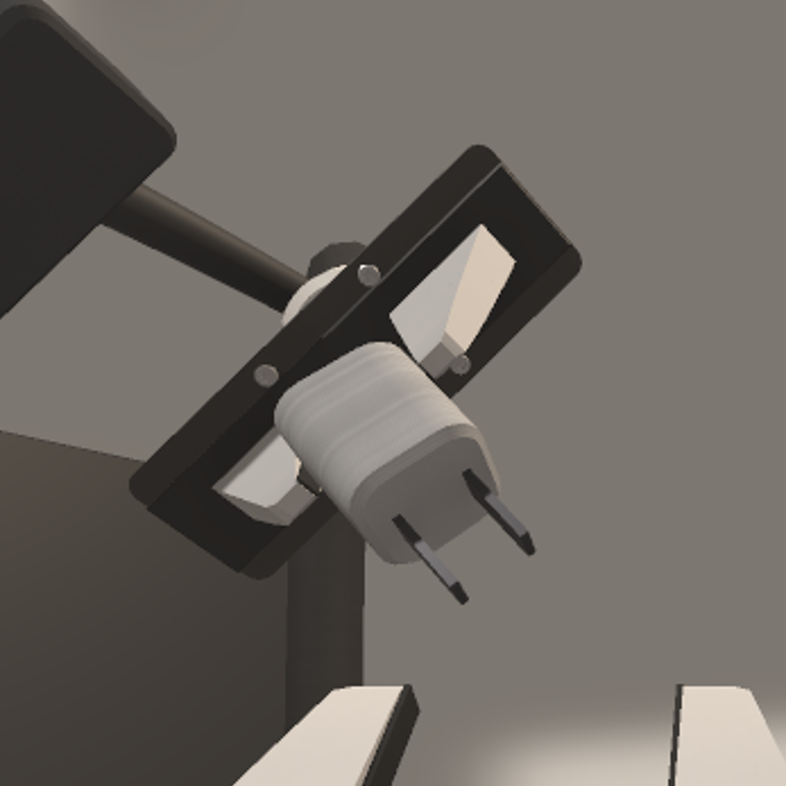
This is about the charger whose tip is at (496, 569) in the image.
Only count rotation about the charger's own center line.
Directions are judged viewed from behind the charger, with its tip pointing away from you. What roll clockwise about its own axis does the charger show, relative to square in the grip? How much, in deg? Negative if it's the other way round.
-18
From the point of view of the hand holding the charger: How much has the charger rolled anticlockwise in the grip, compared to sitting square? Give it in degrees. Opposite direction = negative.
18
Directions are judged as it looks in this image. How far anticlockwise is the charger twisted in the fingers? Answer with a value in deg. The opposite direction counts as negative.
-18
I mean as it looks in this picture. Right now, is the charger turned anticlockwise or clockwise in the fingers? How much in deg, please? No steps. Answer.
Clockwise, 18°
